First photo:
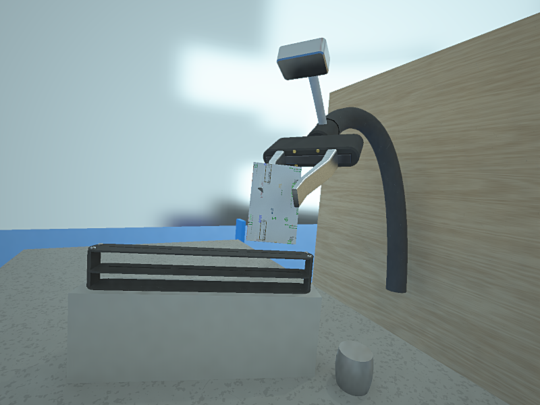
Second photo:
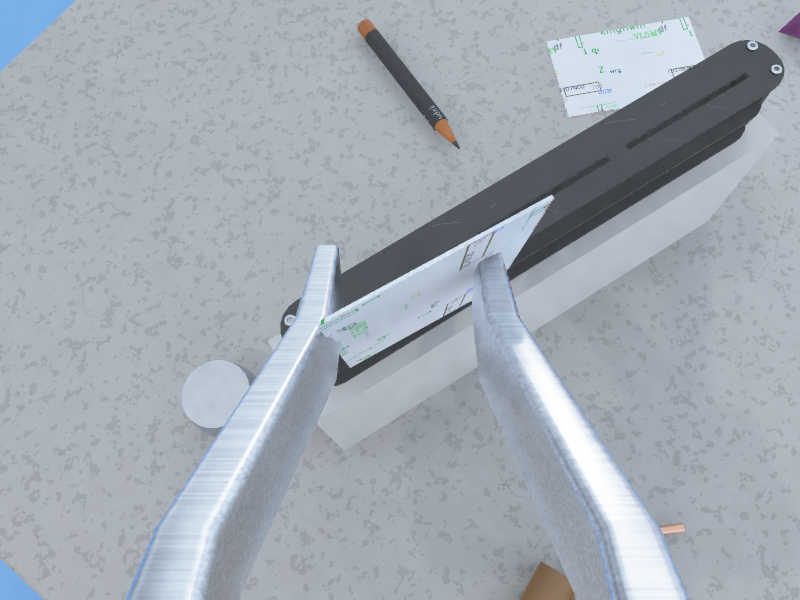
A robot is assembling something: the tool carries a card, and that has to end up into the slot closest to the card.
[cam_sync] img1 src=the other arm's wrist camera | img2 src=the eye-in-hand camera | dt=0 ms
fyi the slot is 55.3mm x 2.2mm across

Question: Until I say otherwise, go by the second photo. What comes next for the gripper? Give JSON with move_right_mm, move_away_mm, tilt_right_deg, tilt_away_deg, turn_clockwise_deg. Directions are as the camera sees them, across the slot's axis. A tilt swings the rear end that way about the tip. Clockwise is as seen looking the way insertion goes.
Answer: {"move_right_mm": -8.8, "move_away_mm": 16.8, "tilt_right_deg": -2, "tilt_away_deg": 9, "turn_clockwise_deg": -3}

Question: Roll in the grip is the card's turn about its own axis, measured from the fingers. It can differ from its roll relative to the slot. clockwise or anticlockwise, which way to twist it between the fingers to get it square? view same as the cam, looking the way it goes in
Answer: clockwise
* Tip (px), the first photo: (271, 242)
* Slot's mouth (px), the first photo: (274, 253)
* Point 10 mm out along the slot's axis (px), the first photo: (275, 243)
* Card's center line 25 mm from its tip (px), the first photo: (273, 219)
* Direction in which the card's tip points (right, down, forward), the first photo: [-0.09, 0.99, -0.09]
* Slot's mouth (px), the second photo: (390, 288)
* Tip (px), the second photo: (423, 325)
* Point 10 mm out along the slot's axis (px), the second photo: (388, 277)
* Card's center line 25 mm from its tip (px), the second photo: (426, 312)
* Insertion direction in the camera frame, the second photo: [0.05, 0.33, 0.94]
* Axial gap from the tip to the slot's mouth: 6 mm
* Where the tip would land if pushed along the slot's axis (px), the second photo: (423, 331)
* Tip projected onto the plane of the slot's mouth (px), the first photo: (270, 248)

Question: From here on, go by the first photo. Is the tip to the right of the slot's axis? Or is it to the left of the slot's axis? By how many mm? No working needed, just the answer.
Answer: 4 mm left

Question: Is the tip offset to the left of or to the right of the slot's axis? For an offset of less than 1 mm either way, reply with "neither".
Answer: Left
